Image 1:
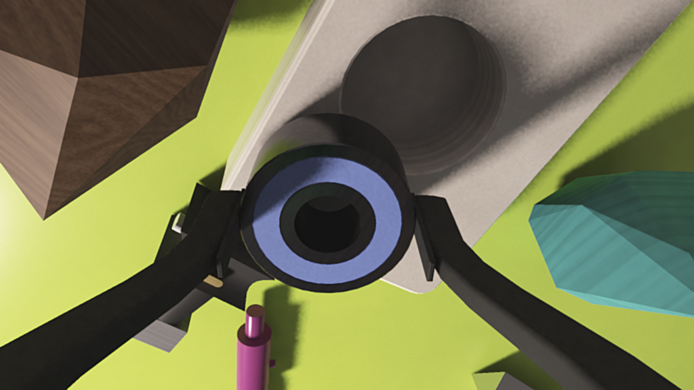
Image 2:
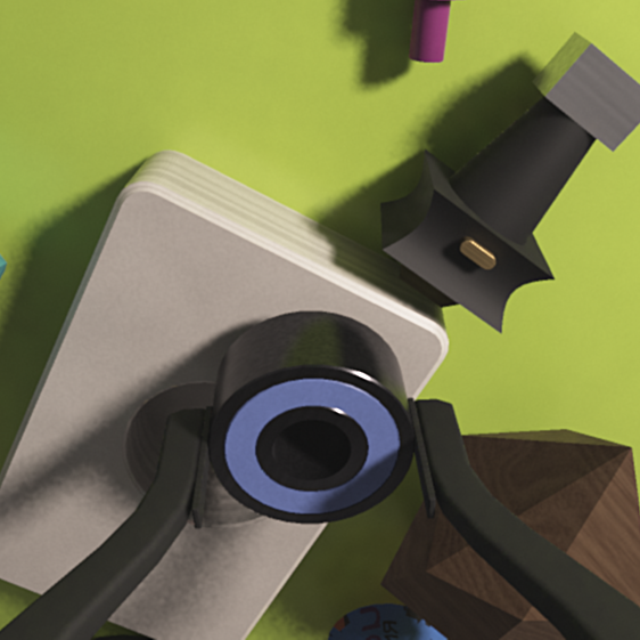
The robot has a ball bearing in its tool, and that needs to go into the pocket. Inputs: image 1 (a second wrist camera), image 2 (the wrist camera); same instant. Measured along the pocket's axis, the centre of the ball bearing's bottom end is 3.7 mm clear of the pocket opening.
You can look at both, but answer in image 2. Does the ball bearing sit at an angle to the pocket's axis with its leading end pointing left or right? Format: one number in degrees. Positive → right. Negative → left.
-5

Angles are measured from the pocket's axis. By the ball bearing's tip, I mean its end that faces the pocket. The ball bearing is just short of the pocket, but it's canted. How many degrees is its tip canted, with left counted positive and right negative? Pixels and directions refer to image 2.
+5°
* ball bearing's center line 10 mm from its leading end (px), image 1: (328, 207)
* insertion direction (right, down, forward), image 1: [-0.10, -0.53, 0.84]
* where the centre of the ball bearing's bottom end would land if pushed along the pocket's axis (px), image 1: (327, 178)

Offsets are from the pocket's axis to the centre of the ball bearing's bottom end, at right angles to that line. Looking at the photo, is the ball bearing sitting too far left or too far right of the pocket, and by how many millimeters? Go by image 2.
Too far right, 16.0 mm

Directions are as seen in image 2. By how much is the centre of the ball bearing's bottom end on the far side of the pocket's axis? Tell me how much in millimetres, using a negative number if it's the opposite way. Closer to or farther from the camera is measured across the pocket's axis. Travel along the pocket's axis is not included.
-23.2
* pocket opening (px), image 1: (423, 101)
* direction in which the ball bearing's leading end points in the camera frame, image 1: [-0.02, -0.47, 0.88]
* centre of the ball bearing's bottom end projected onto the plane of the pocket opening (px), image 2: (310, 380)
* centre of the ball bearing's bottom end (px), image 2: (309, 390)
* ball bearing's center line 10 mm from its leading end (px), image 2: (310, 424)
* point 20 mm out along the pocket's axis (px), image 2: (194, 527)
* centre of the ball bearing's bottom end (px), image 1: (328, 186)
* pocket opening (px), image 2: (212, 458)

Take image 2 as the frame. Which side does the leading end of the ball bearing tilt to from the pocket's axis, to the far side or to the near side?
near side

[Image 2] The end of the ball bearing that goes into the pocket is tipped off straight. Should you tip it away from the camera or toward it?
away

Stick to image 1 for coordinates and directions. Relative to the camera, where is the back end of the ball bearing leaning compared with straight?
Toward the camera

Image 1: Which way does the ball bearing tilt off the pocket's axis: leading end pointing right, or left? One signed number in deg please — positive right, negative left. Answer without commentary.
+3

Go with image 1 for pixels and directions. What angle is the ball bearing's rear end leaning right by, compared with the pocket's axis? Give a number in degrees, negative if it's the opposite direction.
-3
